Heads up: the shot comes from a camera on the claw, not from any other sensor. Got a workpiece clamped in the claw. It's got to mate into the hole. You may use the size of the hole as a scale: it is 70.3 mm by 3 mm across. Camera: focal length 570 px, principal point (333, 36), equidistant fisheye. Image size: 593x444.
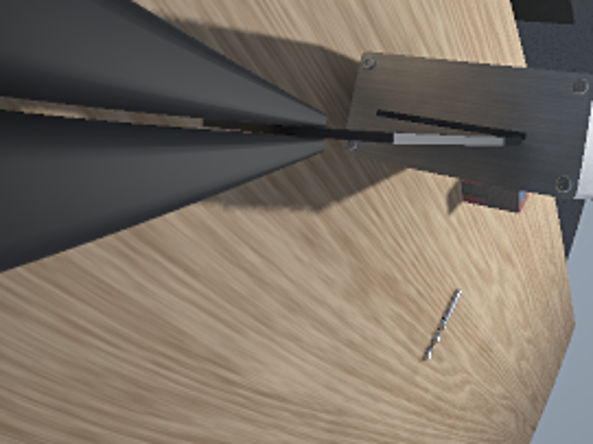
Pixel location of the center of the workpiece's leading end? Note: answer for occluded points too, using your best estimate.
(442, 138)

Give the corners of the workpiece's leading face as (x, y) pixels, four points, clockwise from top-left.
(372, 131), (521, 138), (520, 144), (372, 136)

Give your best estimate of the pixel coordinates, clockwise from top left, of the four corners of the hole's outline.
(377, 109), (526, 132), (525, 140), (376, 115)

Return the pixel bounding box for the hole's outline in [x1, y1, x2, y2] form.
[376, 109, 526, 140]

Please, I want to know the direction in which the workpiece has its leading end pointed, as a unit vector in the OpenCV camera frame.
[0.60, 0.17, 0.78]

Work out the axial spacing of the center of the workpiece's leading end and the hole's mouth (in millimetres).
2.8

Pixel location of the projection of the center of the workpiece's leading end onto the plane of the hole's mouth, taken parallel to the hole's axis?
(444, 138)

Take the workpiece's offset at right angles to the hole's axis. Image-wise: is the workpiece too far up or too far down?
Too far down

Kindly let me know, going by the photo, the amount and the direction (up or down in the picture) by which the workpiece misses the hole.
Down, 6.1 mm

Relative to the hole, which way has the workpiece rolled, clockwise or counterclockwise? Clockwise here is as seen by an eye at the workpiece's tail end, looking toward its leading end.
counterclockwise

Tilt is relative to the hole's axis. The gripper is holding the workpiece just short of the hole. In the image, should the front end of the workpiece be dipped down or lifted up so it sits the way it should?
down

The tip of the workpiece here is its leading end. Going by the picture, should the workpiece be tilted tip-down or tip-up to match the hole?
tip-down
